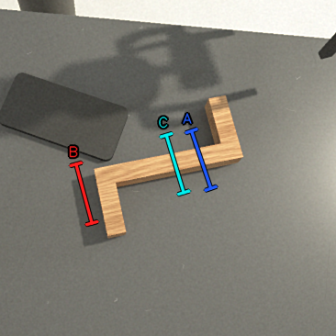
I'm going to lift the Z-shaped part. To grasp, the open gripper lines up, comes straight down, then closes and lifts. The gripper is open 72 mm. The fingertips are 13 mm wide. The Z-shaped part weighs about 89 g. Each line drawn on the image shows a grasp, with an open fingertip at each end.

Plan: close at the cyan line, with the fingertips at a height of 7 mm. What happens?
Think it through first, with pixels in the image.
Open fingertips: (166, 135) and (183, 192)
Way in: clear.
The fingers overlap it by 18 mm from their tips.
Width at the pads: 20 mm
Once gripped, the pads press on it head-on.
Weight: about 89 g
Center of mass: (167, 165), 10 mm horizontally from the middle of where it's gripped
The pads can hold that.
Answer: It's held firmly, and lifts cleanly.
